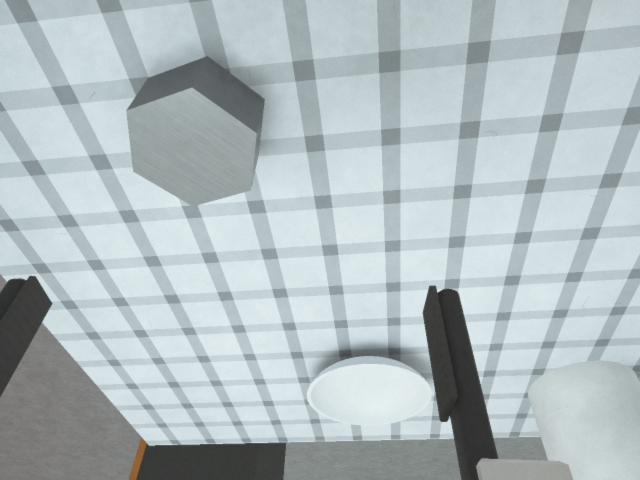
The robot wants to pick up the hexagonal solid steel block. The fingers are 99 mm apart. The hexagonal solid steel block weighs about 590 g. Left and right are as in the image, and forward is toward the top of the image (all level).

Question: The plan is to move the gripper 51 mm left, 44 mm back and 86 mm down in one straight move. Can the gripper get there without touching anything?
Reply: Yes
